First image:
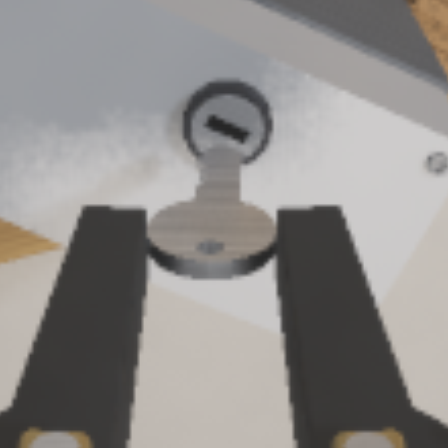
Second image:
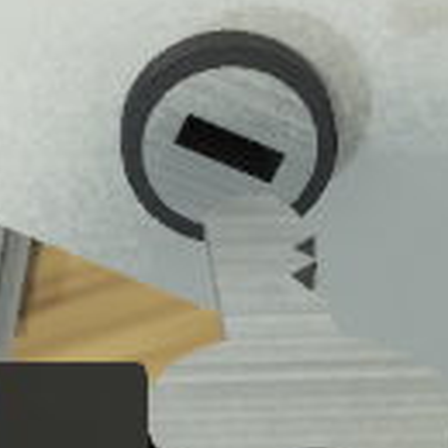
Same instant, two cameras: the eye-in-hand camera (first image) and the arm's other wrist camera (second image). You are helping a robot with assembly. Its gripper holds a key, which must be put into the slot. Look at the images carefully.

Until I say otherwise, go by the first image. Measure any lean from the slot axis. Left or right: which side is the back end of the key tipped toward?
Left

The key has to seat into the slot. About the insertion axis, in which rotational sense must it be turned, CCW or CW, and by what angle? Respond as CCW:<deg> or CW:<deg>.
CW:25

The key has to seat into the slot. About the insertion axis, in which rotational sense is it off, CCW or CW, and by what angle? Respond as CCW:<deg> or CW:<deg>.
CCW:25

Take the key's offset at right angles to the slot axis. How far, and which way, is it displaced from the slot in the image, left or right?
1 mm left

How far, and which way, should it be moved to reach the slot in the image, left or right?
1 mm right
